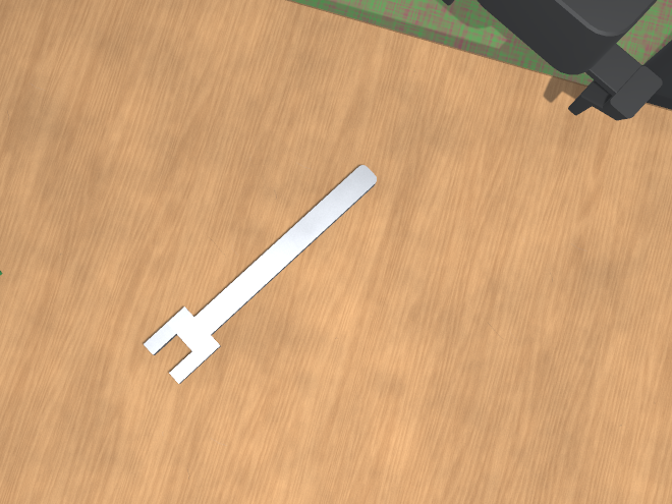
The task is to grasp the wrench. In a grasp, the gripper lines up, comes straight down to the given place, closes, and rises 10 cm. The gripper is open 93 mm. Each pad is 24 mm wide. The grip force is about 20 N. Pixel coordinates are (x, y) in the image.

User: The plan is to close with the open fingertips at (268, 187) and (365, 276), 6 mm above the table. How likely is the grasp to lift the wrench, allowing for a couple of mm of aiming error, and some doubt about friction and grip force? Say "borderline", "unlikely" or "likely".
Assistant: likely
